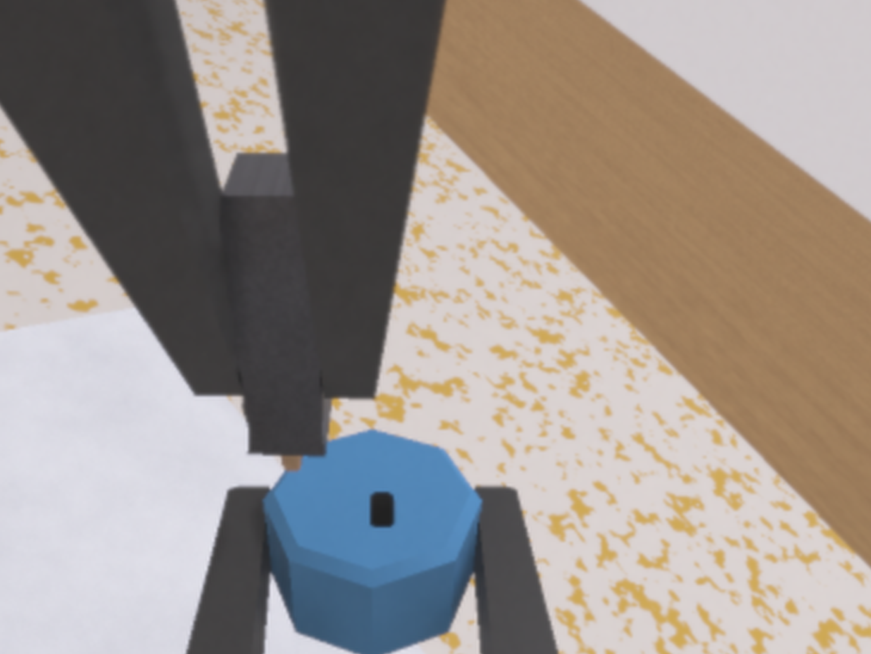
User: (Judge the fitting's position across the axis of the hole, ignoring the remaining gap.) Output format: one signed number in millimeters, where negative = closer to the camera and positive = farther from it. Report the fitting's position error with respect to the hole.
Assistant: 1
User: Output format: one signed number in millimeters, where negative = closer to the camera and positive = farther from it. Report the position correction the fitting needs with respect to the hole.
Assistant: -1
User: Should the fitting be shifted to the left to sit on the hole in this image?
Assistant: No
